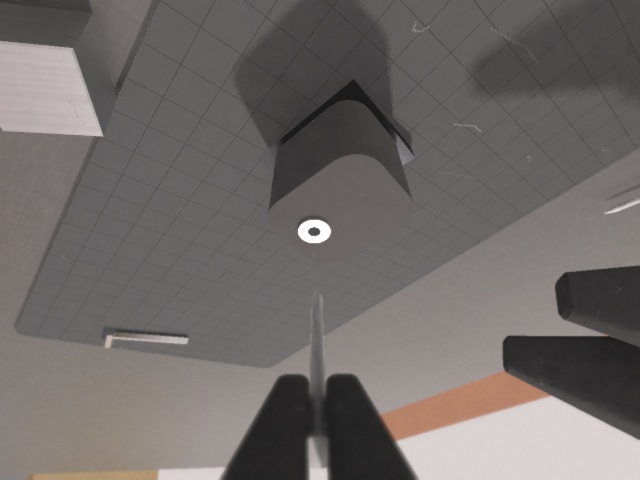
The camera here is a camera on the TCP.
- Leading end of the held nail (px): (316, 290)
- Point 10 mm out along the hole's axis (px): (314, 250)
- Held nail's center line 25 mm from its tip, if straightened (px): (317, 360)
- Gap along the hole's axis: 27 mm
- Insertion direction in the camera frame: [-0.01, -0.71, 0.71]
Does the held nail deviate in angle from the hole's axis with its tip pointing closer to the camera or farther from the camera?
Farther
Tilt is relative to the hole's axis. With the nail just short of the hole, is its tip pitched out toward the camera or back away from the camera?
Back away from the camera
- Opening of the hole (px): (314, 231)
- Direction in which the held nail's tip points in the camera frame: [-0.01, -0.34, 0.94]
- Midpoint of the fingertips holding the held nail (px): (317, 399)
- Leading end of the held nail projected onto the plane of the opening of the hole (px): (316, 233)
